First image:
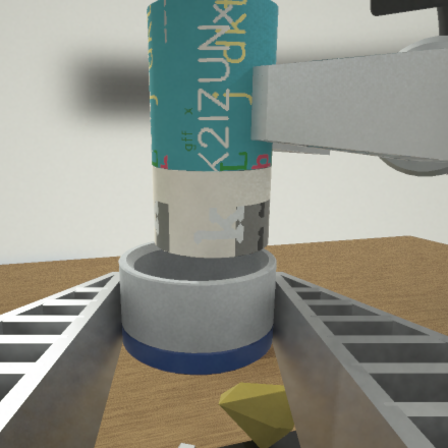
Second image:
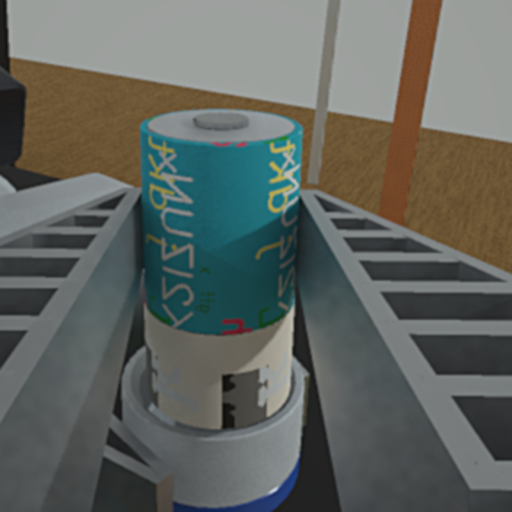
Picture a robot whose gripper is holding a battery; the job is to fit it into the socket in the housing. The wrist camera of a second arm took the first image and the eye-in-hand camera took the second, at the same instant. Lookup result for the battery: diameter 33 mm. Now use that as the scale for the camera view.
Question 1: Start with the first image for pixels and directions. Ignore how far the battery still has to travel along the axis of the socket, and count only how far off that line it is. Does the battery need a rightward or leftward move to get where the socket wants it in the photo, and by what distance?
Leftward, 3.9 mm
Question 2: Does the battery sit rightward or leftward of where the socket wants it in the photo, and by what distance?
Rightward, 3.9 mm
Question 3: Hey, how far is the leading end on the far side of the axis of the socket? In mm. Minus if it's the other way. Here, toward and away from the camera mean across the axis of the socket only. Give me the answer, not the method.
5.5
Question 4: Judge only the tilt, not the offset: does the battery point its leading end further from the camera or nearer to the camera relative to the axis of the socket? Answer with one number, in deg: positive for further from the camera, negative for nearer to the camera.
1
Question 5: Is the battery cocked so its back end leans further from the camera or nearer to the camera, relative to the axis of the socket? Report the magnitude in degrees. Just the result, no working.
1° nearer
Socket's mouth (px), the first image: (197, 256)
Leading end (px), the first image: (211, 241)
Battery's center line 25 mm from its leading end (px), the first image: (211, 154)
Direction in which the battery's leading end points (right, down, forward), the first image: [0.00, 0.96, 0.28]
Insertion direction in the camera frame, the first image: [0.00, 0.96, 0.27]
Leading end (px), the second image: (218, 381)
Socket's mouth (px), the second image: (213, 374)
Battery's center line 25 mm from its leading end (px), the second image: (219, 283)
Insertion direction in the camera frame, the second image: [-0.02, 0.96, 0.29]
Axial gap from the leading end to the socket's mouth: 2.9 mm
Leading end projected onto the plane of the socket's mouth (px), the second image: (218, 392)
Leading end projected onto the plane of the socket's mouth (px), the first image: (211, 250)
